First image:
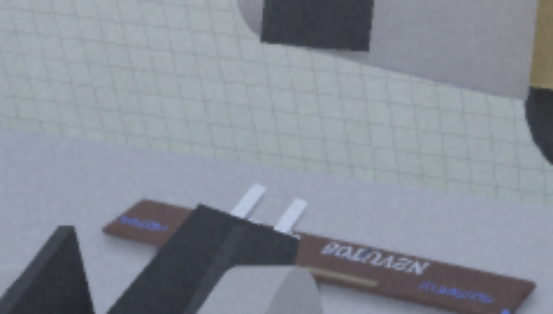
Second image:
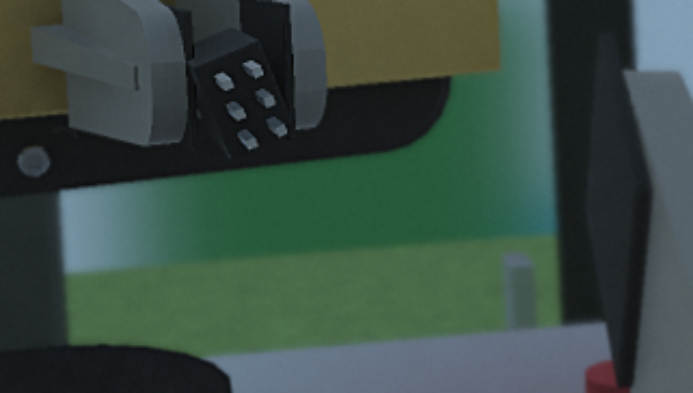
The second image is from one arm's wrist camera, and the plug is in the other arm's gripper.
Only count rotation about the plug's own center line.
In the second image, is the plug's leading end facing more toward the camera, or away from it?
Toward
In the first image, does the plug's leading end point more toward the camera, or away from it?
Away
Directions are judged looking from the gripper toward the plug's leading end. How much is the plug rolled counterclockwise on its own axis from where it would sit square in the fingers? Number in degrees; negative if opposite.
-19
